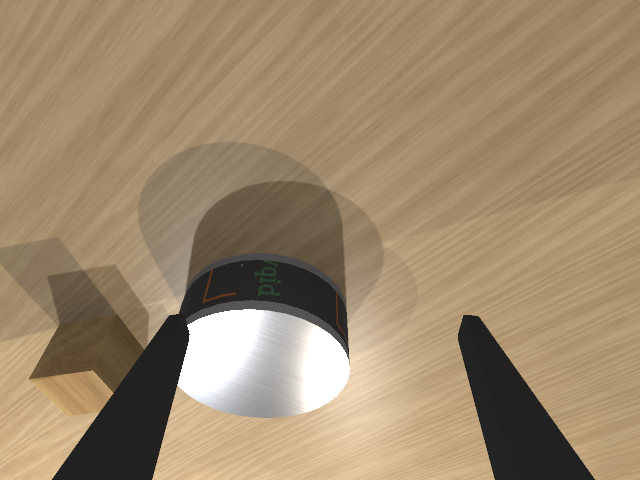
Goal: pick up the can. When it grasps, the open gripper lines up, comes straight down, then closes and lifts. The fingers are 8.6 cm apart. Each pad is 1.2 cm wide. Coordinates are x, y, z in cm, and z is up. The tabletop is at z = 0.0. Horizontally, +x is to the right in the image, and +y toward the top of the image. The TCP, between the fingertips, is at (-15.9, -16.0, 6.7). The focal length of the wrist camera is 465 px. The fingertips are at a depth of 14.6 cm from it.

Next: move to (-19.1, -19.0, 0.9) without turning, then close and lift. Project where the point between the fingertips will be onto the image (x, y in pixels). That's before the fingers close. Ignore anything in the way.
(252, 266)

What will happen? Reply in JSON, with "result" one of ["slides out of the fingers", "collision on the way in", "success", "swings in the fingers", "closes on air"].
{"result": "slides out of the fingers"}

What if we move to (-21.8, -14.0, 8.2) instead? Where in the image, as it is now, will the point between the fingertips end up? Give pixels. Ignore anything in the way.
(99, 316)

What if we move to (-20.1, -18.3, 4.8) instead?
(213, 322)

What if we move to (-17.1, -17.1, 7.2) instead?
(285, 356)
